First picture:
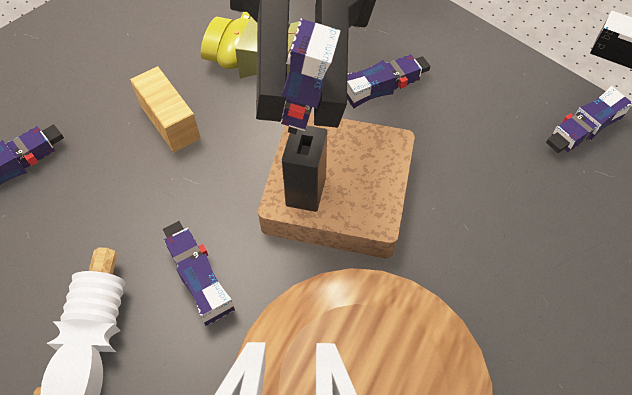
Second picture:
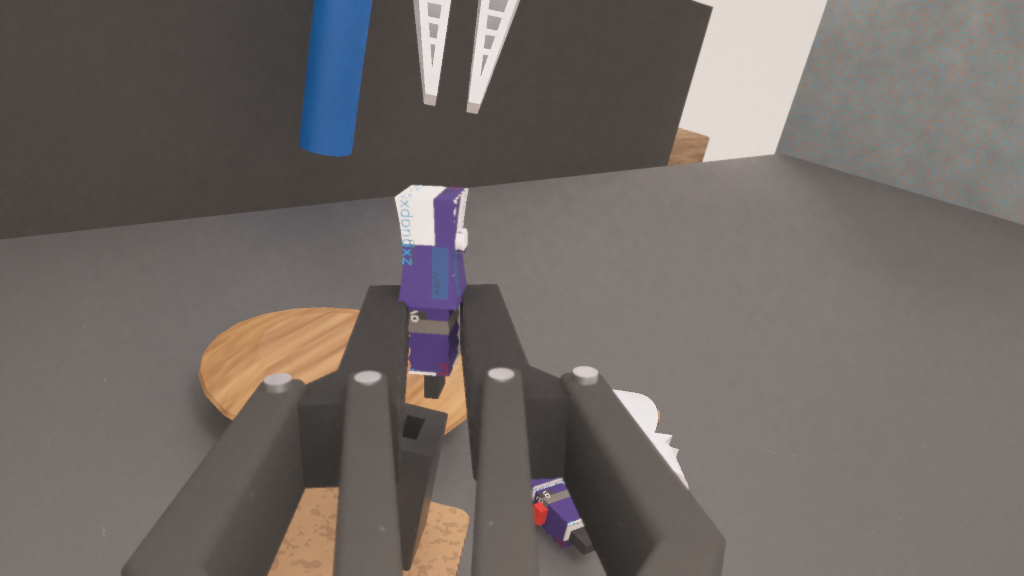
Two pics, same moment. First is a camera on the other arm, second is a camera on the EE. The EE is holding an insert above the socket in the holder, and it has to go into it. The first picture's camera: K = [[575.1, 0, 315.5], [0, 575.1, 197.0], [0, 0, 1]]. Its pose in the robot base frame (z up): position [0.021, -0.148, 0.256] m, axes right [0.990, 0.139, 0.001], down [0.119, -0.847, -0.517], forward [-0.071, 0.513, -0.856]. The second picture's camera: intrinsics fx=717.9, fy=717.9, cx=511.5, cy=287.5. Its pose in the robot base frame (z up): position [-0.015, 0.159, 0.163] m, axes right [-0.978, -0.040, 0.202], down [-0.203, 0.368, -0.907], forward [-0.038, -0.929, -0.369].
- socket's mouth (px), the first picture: (304, 144)
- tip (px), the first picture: (294, 125)
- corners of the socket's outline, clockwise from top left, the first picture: (302, 134), (312, 136), (307, 155), (296, 153)
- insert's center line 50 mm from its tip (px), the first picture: (314, 43)
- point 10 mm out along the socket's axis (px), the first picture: (304, 130)
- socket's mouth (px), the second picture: (411, 426)
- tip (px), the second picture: (435, 391)
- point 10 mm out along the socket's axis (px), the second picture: (417, 394)
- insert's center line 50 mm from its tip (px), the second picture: (433, 199)
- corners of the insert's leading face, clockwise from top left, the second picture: (432, 383), (445, 384), (438, 399), (424, 398)
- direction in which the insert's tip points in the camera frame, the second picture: [-0.02, 0.95, 0.32]
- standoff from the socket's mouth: 12 mm
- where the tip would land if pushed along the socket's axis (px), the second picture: (427, 430)
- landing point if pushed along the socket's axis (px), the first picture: (295, 143)
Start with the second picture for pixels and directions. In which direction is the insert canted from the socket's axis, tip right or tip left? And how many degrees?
right, 10°
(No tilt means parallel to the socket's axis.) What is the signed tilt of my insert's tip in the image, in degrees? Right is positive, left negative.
10°
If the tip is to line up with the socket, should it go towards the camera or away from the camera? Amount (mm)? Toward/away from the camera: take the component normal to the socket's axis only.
away, 1 mm
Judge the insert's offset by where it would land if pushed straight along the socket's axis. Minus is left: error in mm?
4 mm
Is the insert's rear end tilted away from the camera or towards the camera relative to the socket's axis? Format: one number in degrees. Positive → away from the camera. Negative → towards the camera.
4
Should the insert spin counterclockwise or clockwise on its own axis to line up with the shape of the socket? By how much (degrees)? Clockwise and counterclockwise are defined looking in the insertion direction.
counterclockwise, 1°
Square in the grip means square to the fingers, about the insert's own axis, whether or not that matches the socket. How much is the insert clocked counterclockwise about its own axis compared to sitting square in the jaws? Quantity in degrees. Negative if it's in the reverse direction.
-13
